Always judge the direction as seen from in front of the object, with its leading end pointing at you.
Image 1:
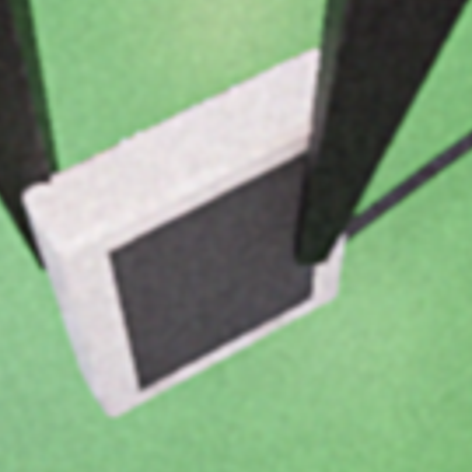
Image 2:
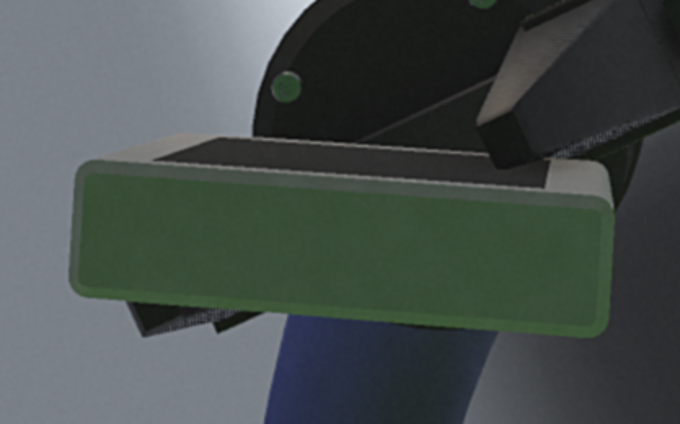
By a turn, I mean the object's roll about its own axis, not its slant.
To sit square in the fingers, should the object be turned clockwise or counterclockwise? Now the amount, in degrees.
29° counterclockwise
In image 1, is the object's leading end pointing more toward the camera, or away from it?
away
